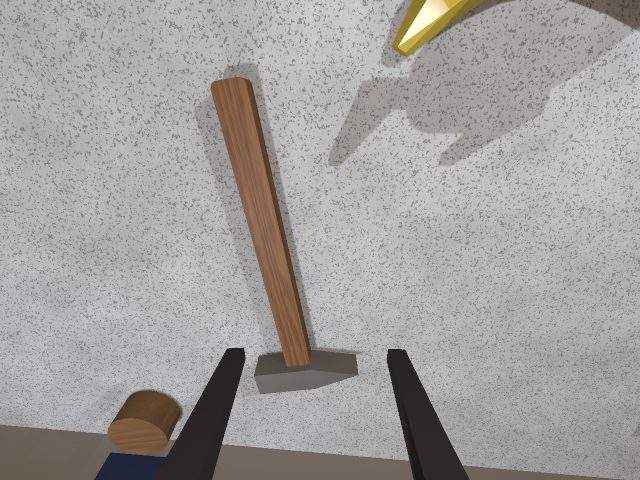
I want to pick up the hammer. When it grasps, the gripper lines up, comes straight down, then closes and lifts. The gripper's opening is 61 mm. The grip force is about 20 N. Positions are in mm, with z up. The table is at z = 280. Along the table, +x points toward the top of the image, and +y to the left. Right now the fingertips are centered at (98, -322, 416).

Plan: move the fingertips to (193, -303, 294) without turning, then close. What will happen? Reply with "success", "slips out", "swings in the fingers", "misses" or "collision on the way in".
collision on the way in
